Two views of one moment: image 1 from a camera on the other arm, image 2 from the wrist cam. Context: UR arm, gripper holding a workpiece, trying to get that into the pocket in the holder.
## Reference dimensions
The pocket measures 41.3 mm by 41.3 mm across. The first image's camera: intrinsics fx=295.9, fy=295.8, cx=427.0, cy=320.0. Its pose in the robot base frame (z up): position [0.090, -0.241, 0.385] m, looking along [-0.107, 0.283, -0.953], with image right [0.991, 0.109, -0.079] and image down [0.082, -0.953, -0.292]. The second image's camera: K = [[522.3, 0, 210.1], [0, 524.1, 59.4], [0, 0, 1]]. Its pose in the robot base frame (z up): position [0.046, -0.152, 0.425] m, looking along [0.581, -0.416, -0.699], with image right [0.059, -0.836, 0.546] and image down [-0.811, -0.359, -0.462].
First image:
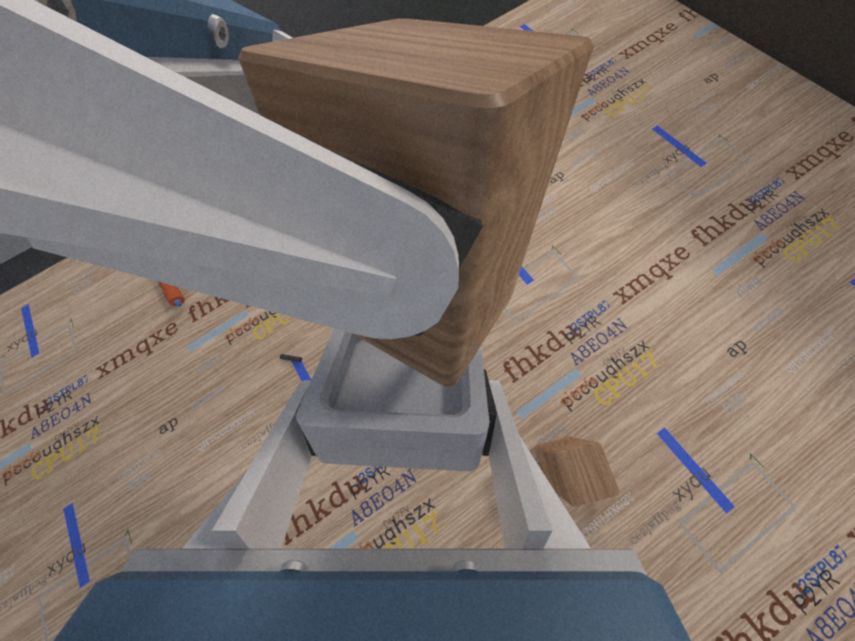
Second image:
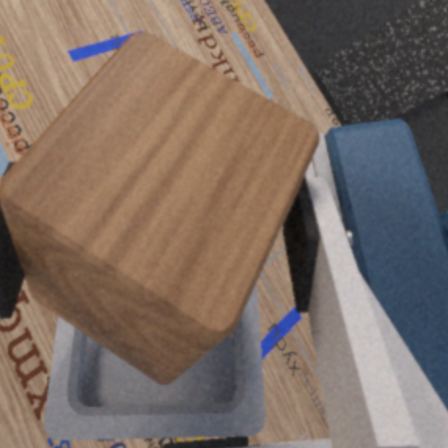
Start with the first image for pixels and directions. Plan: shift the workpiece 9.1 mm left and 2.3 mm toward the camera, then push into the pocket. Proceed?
Not yet. Tilt the workpiece's rear end 10° away from the camera, pivoting on its leading end. Twist it 29° counterclockwise, as seen from its rear end. Then make that move, and push it straight in.
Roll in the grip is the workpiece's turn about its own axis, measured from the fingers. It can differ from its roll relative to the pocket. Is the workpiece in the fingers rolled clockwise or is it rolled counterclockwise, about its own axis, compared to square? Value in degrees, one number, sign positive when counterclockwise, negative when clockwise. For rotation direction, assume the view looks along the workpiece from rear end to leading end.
-29
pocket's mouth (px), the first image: [401, 355]
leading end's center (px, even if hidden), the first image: [427, 308]
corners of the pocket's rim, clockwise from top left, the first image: [356, 315], [460, 318], [464, 411], [323, 405]
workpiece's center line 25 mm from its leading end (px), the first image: [427, 240]
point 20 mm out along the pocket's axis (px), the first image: [397, 310]
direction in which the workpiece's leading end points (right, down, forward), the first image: [-0.01, 0.63, 0.78]
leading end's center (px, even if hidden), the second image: [142, 263]
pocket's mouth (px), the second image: [159, 314]
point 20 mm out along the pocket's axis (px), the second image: [153, 299]
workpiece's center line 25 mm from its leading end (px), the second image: [152, 230]
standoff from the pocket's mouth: 18.3 mm
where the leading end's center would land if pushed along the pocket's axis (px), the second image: [148, 280]
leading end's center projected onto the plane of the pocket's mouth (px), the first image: [427, 349]
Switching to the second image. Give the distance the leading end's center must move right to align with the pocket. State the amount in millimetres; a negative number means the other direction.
3.6
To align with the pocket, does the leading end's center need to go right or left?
right
